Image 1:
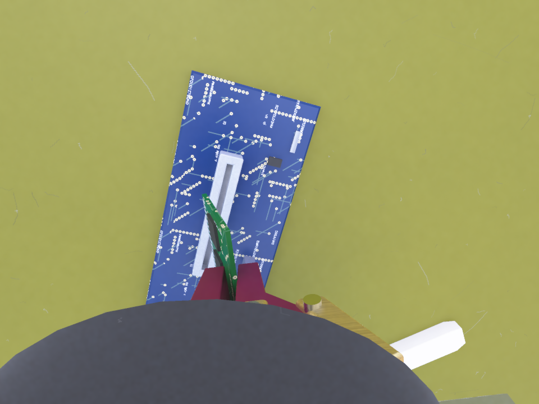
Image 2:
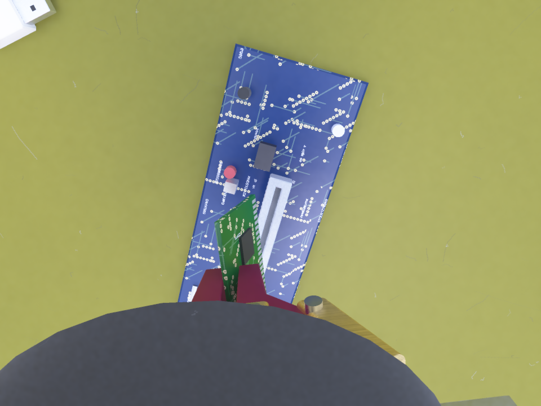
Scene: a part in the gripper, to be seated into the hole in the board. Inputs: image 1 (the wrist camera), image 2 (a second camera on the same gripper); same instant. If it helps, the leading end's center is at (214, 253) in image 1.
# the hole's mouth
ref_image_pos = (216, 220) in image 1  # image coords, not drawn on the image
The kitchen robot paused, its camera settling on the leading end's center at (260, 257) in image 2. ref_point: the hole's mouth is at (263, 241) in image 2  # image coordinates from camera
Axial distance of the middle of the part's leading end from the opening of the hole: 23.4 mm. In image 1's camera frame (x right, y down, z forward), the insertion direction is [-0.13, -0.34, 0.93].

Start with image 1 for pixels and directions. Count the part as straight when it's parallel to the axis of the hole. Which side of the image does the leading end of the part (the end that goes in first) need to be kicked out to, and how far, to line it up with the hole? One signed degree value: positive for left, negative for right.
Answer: -14°
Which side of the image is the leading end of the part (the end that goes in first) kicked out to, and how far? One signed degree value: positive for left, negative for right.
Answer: 14°
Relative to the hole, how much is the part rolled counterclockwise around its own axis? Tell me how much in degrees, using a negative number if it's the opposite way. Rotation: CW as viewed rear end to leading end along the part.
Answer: 22
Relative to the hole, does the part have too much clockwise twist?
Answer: No.
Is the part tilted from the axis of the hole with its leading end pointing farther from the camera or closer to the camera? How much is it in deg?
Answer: Closer, 1°
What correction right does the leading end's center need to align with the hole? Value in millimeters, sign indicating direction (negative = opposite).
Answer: 0.5
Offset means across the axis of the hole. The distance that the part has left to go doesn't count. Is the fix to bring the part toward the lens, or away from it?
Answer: Toward the lens, 4.0 mm.
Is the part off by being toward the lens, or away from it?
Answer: Away from the lens, 4.0 mm.
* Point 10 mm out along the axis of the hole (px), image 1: (216, 229)
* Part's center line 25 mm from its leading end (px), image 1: (232, 290)
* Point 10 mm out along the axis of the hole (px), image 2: (261, 251)
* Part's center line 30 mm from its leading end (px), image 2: (229, 298)
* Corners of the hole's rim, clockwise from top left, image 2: (275, 187), (281, 189), (251, 289), (246, 288)
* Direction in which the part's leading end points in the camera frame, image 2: [0.29, -0.28, 0.92]
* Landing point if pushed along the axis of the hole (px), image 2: (264, 232)
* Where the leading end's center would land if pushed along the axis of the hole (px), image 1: (215, 228)
